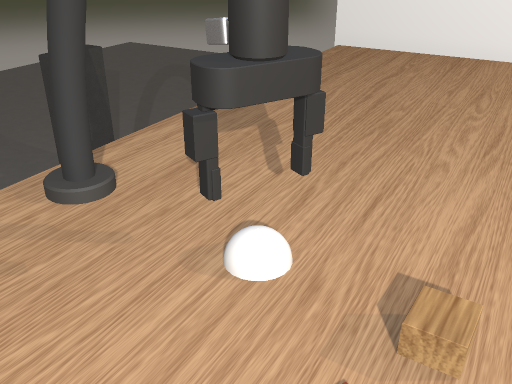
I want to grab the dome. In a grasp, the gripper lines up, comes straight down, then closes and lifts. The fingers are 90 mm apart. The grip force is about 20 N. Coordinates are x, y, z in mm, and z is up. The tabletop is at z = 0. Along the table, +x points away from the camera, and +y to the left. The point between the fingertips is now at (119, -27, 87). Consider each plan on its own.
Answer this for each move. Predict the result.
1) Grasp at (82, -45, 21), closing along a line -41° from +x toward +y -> A finger catches its edge, and pushes it aside.
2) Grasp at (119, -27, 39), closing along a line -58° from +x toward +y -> The fingers miss it, and close on air.
